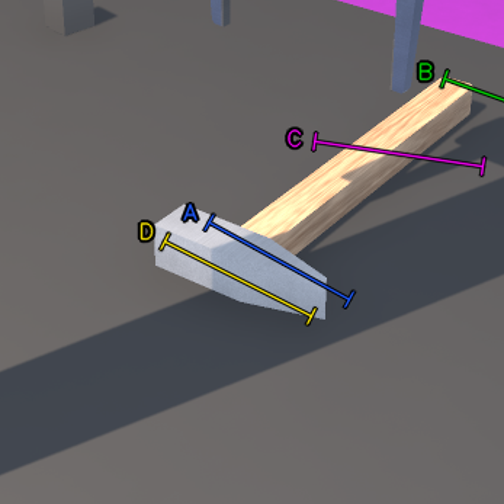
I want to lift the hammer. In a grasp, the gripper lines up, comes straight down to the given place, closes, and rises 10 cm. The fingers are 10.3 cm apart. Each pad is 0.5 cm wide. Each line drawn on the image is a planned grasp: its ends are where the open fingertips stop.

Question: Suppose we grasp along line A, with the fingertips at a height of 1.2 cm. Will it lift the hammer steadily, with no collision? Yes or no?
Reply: Yes
